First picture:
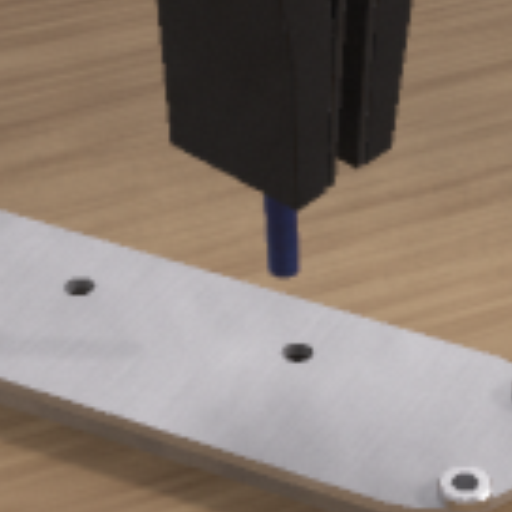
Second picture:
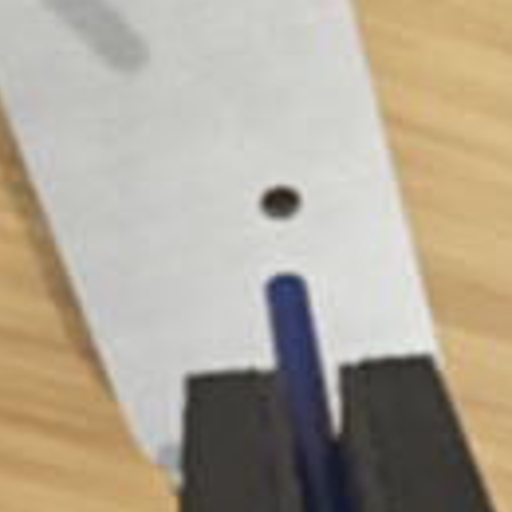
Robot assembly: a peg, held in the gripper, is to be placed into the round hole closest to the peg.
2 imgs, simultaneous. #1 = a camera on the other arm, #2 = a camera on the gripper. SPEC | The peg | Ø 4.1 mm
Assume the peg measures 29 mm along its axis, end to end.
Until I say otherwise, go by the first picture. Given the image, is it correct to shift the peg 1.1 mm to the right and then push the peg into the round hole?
Yes. It's already straight, so go ahead.
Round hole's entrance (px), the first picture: [297, 352]
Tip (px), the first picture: [284, 269]
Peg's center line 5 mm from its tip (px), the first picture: [282, 235]
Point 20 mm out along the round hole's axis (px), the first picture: [290, 221]
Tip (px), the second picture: [285, 289]
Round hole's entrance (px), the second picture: [280, 203]
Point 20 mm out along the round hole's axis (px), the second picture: [306, 345]
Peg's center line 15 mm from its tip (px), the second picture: [307, 413]
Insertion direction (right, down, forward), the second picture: [-0.01, -0.45, 0.90]
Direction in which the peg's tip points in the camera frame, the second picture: [-0.01, -0.45, 0.90]
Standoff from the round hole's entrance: 13.3 mm
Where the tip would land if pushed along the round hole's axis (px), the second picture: [270, 199]
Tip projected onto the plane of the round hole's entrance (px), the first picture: [289, 354]
